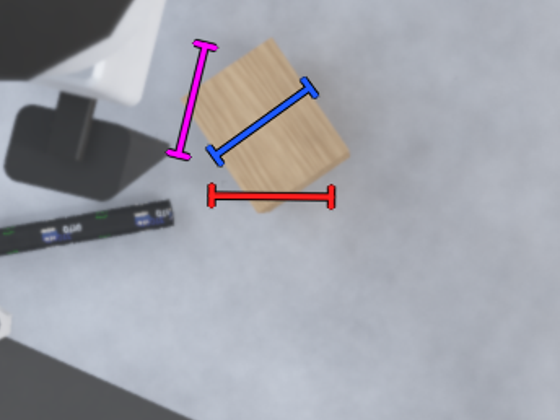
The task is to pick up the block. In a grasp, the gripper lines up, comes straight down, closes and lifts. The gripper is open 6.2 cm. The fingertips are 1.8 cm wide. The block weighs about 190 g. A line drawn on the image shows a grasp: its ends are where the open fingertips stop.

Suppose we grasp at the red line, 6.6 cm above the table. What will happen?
It slips out of the fingers as they lift.
